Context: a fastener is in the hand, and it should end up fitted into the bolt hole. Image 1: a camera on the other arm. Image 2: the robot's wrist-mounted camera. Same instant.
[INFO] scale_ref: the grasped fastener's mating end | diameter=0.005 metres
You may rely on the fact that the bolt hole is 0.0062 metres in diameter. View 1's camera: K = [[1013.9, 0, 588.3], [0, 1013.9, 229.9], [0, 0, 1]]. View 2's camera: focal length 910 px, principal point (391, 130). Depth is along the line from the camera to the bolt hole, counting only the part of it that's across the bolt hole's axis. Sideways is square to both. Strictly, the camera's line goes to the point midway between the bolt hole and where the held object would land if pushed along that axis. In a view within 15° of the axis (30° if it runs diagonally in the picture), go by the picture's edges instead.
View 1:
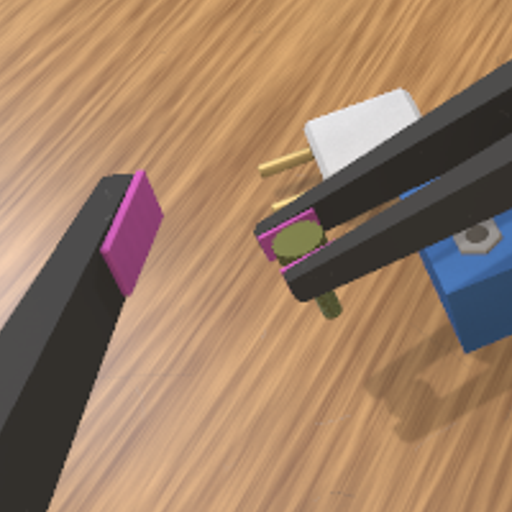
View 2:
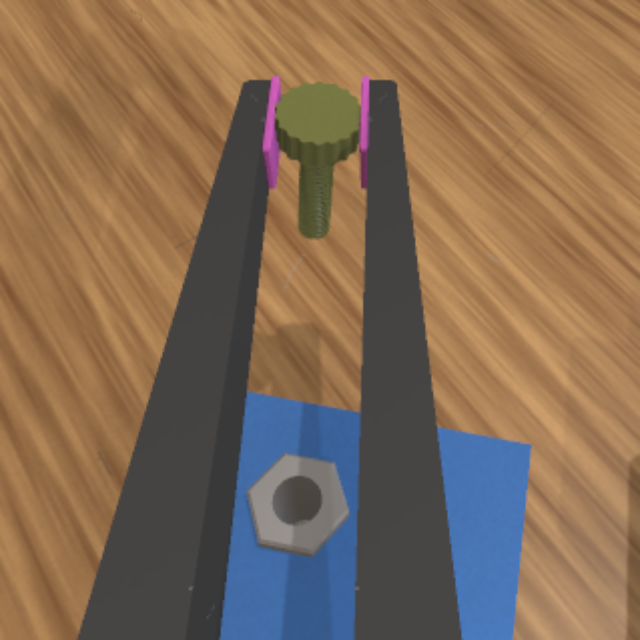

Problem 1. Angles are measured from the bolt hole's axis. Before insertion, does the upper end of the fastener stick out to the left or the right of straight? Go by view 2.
right
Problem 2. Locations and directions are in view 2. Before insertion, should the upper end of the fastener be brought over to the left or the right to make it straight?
left
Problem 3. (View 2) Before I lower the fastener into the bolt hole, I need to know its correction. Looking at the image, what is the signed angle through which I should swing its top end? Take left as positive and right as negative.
5°
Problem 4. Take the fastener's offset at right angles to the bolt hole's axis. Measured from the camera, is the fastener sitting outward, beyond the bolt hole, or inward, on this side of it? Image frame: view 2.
Outward
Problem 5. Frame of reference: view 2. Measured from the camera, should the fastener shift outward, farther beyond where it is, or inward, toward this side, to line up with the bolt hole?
Inward
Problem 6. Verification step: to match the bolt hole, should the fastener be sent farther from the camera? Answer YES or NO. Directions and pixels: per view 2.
NO
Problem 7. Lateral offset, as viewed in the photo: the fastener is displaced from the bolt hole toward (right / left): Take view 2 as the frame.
Right
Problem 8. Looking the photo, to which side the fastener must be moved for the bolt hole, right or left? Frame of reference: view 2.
Left
